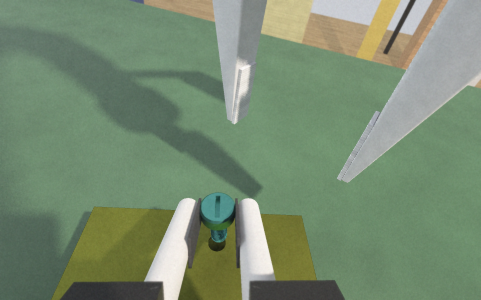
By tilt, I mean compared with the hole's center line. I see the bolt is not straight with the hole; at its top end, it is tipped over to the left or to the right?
It is tipped to the left.
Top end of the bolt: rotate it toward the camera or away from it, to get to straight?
Away
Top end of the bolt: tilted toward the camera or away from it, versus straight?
Toward
